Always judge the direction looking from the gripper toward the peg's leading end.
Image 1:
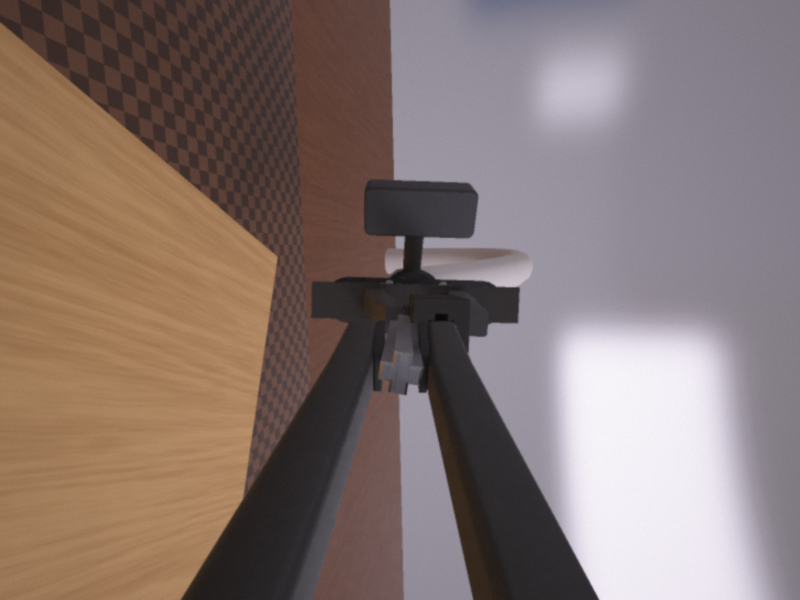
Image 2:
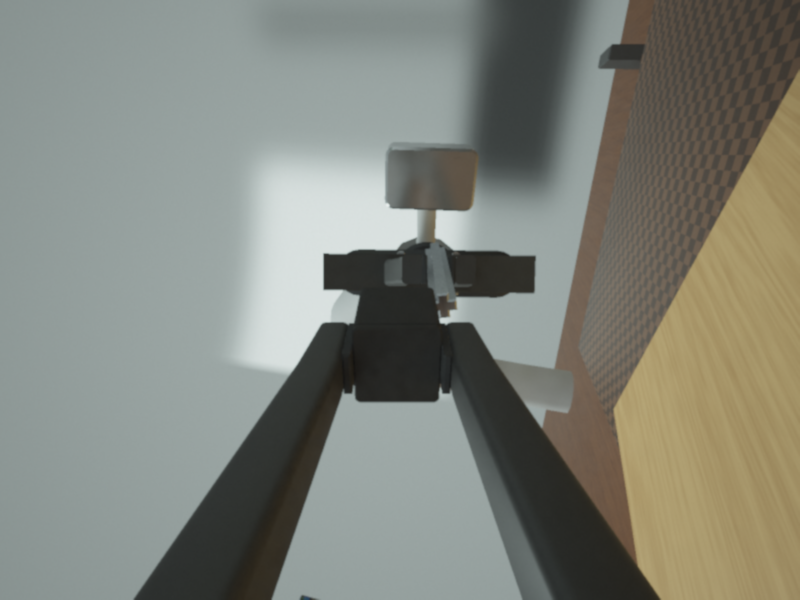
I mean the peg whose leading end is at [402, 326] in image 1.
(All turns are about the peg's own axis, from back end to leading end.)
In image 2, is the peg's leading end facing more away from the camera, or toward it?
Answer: toward
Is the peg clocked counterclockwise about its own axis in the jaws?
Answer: no
